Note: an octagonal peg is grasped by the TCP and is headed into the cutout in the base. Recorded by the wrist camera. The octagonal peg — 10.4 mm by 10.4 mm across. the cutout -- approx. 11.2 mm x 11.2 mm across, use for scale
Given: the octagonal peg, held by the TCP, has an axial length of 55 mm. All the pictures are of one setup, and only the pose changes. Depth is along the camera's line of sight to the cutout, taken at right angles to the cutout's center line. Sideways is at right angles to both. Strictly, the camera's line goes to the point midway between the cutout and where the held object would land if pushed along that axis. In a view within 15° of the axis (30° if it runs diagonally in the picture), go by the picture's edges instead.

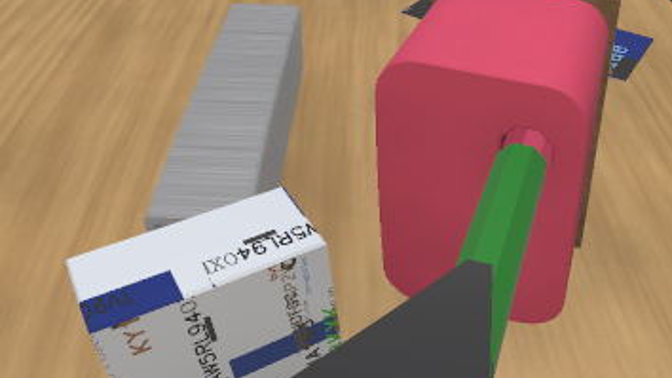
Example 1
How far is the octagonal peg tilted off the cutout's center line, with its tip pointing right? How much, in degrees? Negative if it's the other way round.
0.0
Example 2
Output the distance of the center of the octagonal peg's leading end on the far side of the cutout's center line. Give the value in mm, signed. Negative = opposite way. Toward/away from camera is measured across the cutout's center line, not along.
0.0
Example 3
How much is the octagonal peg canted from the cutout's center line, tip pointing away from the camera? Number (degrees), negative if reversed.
0.0
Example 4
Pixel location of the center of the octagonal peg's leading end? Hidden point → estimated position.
[521, 163]
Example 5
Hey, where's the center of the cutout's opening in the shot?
[525, 152]
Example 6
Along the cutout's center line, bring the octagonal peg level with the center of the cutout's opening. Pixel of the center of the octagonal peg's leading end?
[525, 152]

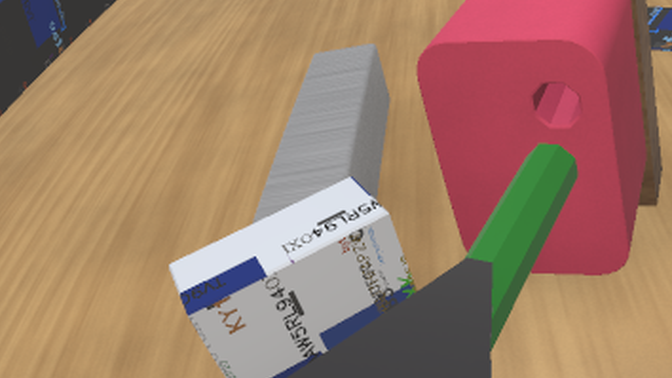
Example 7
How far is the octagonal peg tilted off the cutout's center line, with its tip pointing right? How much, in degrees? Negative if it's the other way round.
+5.9
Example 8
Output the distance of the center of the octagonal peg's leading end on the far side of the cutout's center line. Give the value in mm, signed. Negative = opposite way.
-1.9
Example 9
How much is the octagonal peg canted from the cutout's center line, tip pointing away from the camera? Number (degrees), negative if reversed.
-2.8
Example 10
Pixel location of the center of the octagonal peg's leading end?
[553, 163]
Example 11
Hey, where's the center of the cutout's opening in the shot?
[555, 105]
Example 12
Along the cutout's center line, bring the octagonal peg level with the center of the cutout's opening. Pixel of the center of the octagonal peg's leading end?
[575, 105]

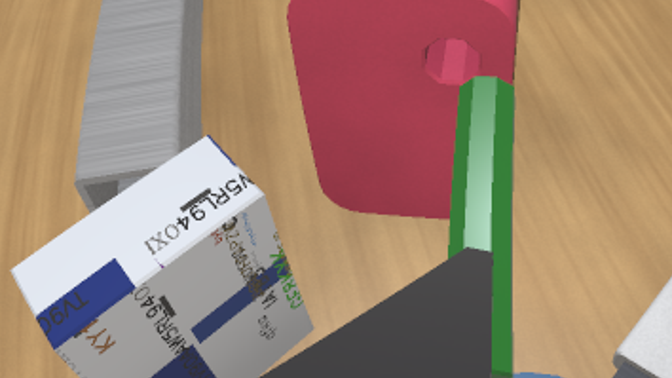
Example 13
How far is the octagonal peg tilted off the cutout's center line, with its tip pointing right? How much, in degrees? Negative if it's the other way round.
-0.9
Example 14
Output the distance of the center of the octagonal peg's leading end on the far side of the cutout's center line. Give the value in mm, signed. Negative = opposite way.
-2.8
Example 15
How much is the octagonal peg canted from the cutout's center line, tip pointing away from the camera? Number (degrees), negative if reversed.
-11.0
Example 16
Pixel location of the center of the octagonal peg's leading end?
[487, 90]
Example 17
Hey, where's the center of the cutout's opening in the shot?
[451, 62]
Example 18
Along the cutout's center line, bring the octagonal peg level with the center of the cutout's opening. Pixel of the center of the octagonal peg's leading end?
[490, 56]
